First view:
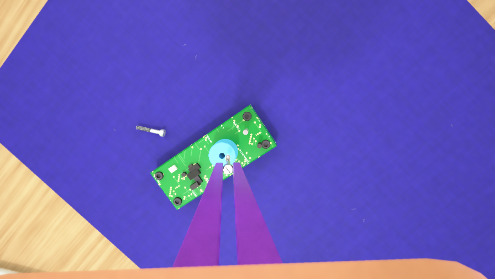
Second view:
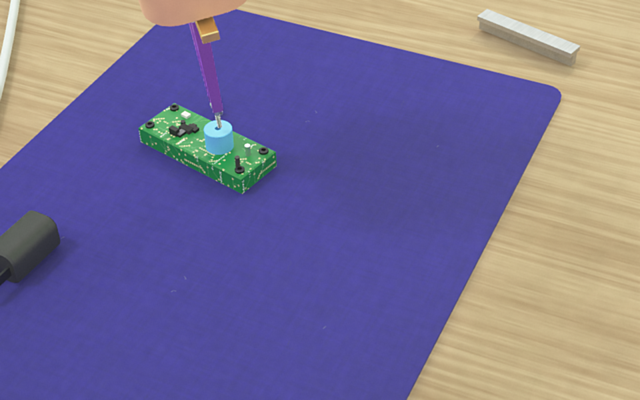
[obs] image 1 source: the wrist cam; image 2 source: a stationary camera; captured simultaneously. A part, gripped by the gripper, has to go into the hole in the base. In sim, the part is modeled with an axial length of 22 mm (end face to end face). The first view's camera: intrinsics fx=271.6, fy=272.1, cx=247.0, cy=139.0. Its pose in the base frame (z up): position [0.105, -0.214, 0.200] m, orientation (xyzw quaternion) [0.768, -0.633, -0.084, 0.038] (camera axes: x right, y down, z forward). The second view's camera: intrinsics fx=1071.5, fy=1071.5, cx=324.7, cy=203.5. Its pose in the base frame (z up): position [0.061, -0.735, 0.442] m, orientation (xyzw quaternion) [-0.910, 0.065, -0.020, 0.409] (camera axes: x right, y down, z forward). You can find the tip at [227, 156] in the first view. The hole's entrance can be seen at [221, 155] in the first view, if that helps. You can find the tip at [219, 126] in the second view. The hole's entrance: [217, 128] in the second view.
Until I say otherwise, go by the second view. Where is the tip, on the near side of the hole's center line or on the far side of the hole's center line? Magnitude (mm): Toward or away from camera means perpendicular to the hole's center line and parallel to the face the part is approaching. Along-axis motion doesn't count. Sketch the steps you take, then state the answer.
The second view: tip at [219, 126], hole at [217, 128]
The first view: tip at [227, 156], hole at [221, 155]
Let g be the gap along the axis, d the offset away from the second view's camera, and s the offset to the right in the second view
s ≈ 1.4 mm
In the second view it looks 1.0 mm out along the axis: 0.8 g + 0.61 d = 1.0
In the first view it looks 3.4 mm across the axis (right is positive): -0.89 d - 0.45 s = 3.4
Solving: g = 4.7 mm, d = -4.5 mm
Final answer: near side, 4.5 mm
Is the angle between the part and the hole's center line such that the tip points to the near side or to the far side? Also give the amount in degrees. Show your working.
If it were straight, the part would be seen about 53° from end-on
It's seen about 43° from end-on
Its back end leans 53 - 43 = 10° to the near side, so its tip points to the far side
Final answer: far side, 10°
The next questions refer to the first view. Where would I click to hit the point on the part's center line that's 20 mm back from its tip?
[228, 168]
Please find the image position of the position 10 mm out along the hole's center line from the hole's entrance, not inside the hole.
[219, 159]
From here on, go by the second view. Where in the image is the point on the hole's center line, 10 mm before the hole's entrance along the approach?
[216, 115]
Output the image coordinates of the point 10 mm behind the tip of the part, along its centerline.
[217, 115]
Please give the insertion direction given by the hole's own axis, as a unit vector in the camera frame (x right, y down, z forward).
[0.02, 0.75, 0.66]
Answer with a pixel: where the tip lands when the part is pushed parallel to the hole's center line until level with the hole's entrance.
[220, 132]
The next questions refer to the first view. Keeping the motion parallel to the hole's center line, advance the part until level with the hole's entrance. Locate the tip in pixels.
[229, 155]
